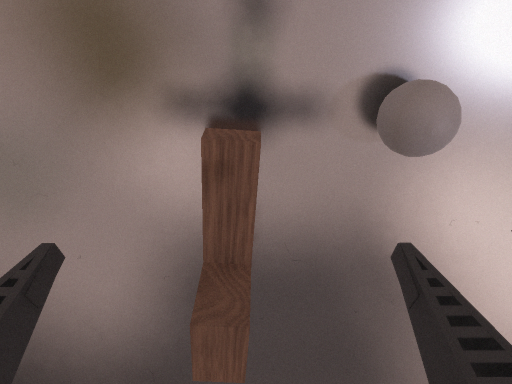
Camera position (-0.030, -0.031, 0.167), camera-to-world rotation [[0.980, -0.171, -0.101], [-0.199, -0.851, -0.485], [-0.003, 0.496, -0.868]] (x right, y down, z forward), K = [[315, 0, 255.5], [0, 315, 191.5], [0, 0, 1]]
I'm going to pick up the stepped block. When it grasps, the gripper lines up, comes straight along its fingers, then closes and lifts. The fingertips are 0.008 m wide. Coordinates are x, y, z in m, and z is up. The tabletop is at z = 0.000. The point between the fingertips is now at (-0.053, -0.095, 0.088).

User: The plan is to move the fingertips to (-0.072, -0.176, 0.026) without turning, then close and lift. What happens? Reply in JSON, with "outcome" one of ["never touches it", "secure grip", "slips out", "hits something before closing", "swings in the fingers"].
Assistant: {"outcome": "secure grip"}

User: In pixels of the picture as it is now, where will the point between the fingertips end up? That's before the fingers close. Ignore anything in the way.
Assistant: (237, 288)

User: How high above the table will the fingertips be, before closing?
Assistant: 0.026 m

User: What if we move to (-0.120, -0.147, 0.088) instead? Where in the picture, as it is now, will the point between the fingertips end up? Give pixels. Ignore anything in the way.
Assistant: (104, 366)

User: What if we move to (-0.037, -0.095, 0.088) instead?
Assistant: (275, 242)

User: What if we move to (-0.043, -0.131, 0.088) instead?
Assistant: (276, 318)

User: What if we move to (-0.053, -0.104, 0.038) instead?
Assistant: (240, 196)

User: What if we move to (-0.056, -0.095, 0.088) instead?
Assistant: (219, 251)

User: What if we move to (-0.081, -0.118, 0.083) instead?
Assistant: (171, 298)

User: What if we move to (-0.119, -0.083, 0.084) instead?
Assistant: (31, 244)
